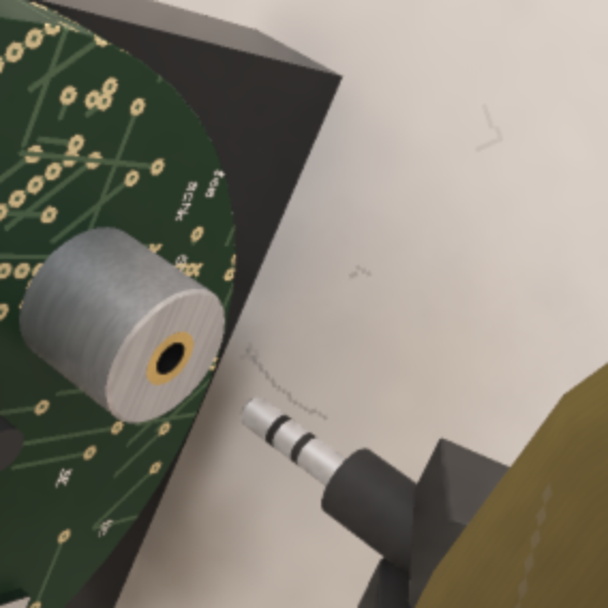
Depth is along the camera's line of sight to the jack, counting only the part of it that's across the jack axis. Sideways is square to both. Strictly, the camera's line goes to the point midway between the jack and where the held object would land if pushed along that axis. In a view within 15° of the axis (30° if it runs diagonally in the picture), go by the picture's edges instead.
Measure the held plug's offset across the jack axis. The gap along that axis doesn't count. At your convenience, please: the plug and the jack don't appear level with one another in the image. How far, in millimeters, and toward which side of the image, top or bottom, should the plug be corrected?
Toward the bottom, 0.7 mm
